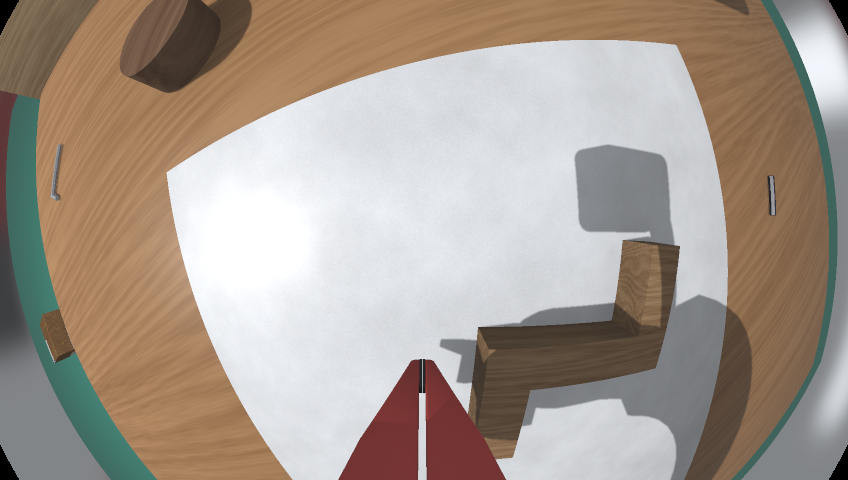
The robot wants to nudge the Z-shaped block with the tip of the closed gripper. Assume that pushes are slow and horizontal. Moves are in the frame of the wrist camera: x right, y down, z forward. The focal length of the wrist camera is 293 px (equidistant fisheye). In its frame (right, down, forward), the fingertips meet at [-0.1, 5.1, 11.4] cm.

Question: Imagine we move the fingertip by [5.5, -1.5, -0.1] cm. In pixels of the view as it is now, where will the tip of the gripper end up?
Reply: [552, 324]

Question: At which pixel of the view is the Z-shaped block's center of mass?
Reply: [577, 352]

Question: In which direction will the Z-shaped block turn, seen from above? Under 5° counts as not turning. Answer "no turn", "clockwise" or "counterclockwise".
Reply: clockwise

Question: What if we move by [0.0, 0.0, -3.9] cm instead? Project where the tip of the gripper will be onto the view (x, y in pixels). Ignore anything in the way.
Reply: [421, 413]
